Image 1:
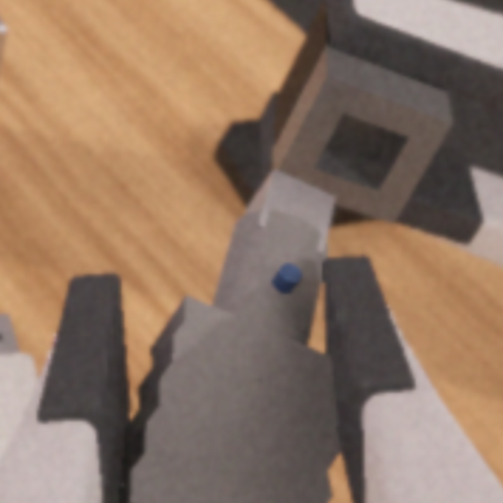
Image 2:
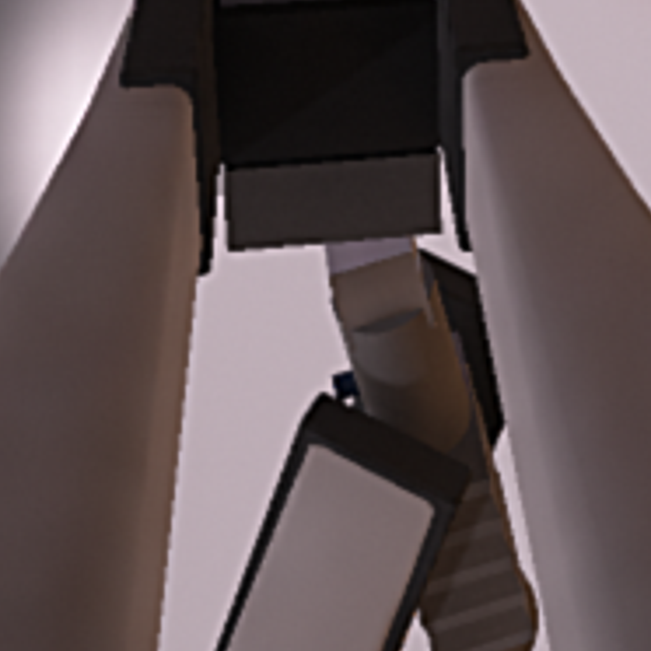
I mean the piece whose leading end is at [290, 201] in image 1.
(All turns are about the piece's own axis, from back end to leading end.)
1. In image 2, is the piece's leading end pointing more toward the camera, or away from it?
Toward
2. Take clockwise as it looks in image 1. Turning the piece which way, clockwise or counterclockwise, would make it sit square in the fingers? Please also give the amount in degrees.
25° counterclockwise
